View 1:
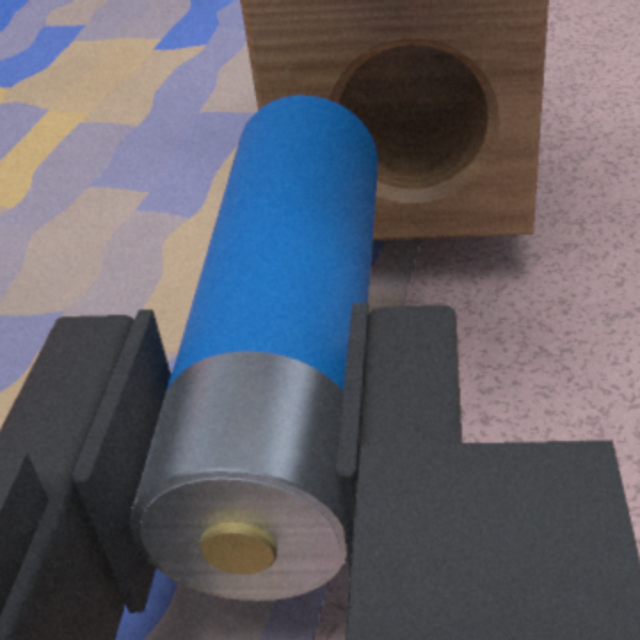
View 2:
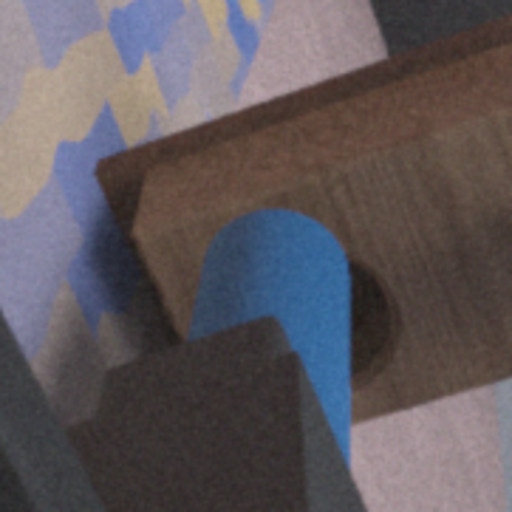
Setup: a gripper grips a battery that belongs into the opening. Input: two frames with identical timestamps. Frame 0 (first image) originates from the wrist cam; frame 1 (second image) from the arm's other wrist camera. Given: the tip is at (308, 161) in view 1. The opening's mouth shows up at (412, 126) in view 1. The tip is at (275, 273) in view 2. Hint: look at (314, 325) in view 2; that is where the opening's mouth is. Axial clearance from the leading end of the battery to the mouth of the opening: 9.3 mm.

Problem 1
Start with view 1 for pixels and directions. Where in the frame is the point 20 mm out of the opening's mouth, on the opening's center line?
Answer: (410, 191)
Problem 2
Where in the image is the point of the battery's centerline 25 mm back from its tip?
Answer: (290, 261)
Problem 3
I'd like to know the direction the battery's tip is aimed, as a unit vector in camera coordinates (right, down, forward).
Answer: [0.04, -0.72, 0.69]
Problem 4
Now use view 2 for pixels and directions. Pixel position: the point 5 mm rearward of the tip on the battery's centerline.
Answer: (273, 291)
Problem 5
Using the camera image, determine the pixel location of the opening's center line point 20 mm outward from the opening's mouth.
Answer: (317, 403)
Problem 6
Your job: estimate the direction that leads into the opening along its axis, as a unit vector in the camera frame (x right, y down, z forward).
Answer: [0.05, -0.33, 0.94]
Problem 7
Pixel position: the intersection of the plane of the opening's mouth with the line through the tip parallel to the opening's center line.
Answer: (276, 242)
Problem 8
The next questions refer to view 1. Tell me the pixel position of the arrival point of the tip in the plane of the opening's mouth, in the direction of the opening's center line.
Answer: (313, 132)
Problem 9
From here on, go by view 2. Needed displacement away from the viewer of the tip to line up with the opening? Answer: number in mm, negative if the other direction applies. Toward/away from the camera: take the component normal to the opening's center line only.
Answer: 14.4
